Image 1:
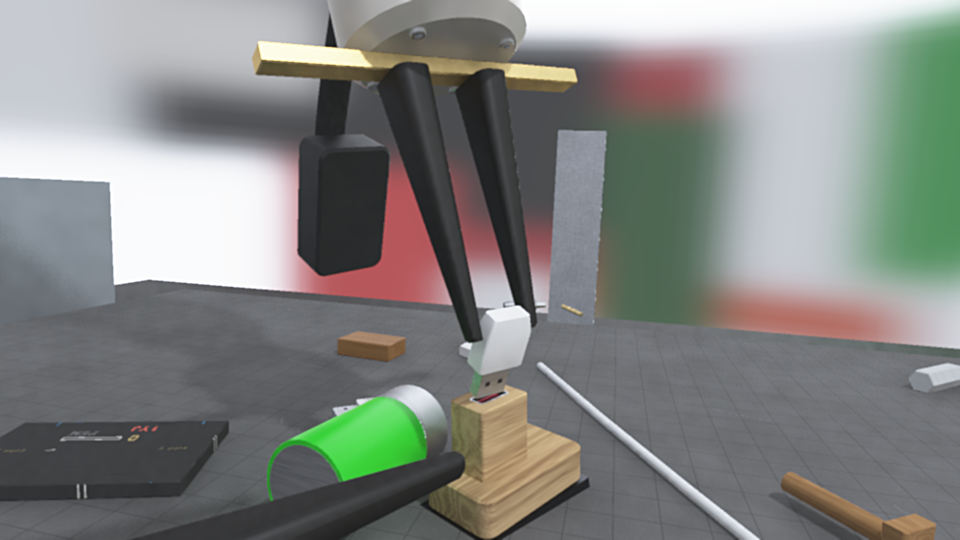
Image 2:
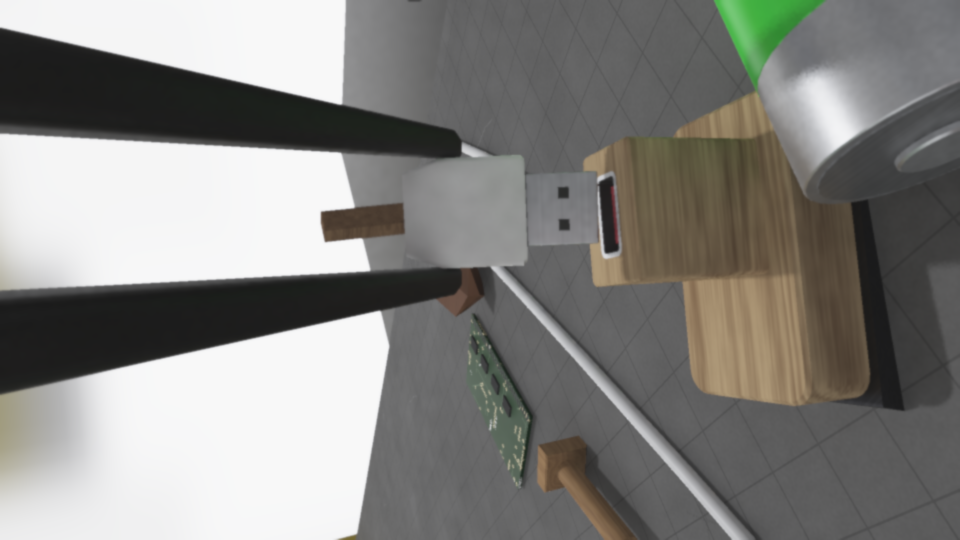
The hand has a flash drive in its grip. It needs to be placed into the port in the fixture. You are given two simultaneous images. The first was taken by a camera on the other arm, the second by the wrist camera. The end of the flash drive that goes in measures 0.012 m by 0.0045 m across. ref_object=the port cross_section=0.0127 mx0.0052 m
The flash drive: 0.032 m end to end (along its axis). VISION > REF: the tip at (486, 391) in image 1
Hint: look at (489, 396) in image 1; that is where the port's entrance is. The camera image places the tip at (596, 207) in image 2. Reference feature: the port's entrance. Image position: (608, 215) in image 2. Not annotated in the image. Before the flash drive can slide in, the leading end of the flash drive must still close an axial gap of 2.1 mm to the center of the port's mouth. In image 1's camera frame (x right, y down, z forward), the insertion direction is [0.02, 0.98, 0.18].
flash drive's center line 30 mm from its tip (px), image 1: (506, 319)
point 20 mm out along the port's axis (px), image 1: (488, 340)
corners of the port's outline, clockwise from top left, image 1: (471, 399), (496, 388), (507, 392), (482, 403)
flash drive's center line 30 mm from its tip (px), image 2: (419, 214)
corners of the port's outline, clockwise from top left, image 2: (598, 181), (613, 174), (619, 251), (604, 254)
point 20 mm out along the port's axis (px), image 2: (497, 218)
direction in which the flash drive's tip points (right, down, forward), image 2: [1.00, -0.04, -0.04]
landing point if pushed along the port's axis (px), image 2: (607, 207)
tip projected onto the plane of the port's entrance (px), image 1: (486, 397)

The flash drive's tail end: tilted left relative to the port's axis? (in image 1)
no

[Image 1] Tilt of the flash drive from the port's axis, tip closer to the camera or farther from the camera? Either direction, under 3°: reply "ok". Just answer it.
farther

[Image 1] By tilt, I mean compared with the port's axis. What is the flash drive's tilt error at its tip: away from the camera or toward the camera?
The tip is off by 16.2° away from the camera.

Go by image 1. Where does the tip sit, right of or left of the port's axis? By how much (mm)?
left, 1.0 mm

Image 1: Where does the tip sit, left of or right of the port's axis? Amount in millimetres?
left, 1.0 mm

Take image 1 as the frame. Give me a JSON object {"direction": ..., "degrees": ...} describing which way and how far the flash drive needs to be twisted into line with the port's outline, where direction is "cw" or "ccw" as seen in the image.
{"direction": "ccw", "degrees": 9.8}

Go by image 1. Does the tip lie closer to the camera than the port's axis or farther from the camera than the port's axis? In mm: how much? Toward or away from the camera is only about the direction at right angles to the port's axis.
closer, 1.1 mm

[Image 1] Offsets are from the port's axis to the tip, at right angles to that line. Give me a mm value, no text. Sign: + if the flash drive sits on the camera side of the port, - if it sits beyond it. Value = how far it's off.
1.1

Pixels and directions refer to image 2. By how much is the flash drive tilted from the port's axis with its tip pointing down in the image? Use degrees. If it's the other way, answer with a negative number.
-1.1

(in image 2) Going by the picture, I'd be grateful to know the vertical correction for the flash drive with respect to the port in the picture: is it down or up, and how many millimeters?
Down, 1.4 mm
